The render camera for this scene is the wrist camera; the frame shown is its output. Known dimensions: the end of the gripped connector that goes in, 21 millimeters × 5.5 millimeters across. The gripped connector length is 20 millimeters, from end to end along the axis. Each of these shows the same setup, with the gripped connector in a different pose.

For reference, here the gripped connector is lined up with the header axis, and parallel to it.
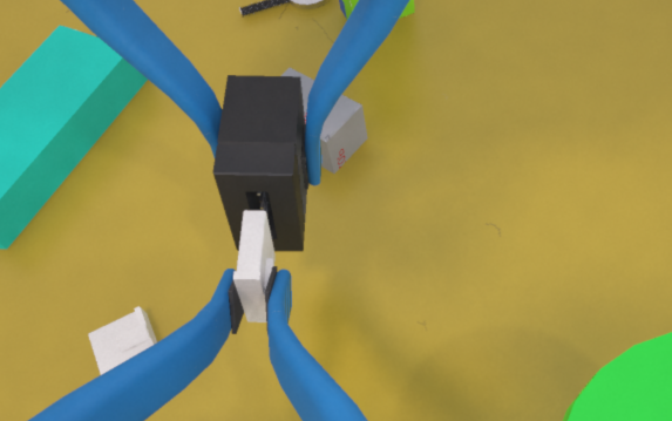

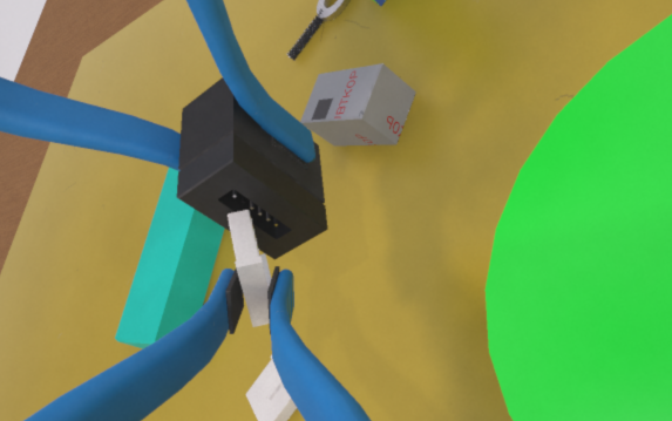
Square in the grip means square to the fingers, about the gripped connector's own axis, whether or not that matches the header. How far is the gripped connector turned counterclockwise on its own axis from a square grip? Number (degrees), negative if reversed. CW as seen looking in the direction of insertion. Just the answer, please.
3
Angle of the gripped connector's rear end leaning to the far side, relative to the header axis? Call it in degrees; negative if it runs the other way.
-8
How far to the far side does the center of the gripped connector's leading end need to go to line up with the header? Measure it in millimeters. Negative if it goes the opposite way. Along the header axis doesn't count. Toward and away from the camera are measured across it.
-8.0
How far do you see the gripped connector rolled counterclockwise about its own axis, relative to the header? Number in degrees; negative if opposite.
-35
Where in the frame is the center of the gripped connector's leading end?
(245, 240)
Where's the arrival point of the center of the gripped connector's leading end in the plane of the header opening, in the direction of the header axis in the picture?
(245, 235)
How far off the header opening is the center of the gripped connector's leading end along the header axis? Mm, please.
1.7 mm

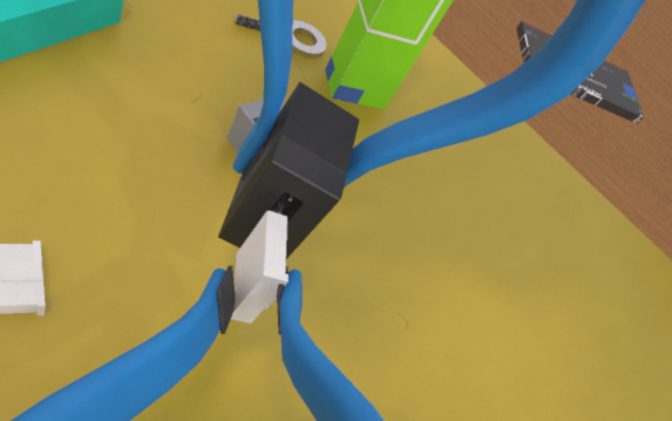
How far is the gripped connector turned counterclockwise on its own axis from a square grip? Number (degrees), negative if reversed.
-30
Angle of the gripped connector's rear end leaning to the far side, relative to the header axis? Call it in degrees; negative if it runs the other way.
3
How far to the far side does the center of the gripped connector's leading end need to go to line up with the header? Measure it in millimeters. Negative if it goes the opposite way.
-3.2
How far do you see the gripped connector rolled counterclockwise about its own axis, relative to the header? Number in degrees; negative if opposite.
2
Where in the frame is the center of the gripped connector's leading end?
(261, 235)
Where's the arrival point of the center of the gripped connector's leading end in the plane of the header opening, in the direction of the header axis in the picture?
(264, 225)
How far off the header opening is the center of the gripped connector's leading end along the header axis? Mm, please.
3.7 mm

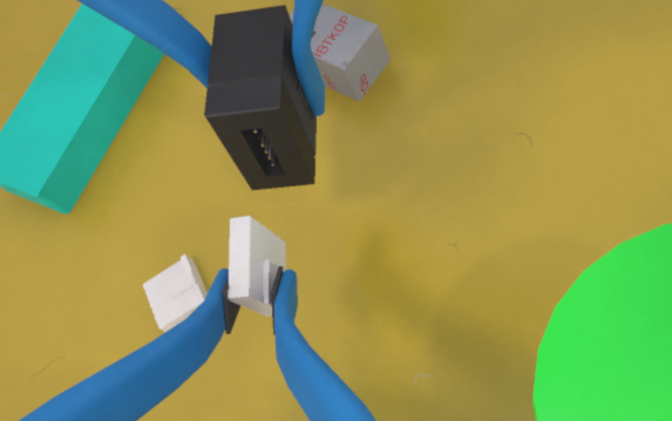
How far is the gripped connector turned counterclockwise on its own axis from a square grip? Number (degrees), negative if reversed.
17
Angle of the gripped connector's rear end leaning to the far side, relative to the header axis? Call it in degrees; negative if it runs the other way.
8
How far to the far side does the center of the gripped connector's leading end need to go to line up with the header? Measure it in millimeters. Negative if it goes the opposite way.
0.0
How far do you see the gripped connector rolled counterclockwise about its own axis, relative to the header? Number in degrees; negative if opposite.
7
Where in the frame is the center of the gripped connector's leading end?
(259, 230)
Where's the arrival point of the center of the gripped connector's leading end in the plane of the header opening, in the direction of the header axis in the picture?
(264, 153)
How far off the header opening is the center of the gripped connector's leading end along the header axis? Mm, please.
22.9 mm
